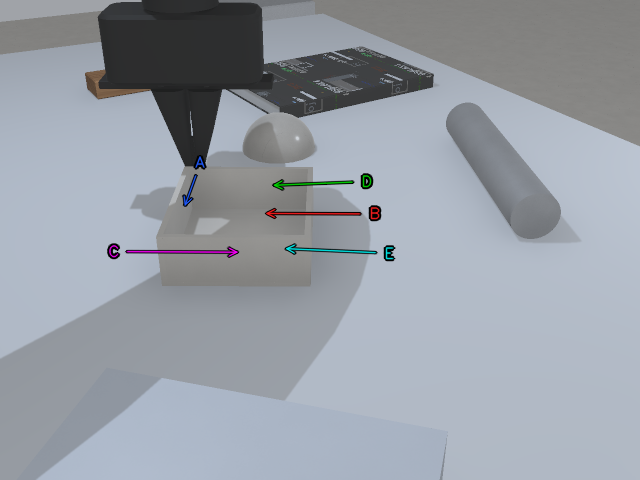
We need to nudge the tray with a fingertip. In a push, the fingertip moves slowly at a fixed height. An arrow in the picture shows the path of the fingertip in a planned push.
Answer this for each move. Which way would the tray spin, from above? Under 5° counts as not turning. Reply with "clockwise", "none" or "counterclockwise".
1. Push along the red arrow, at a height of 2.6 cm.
none
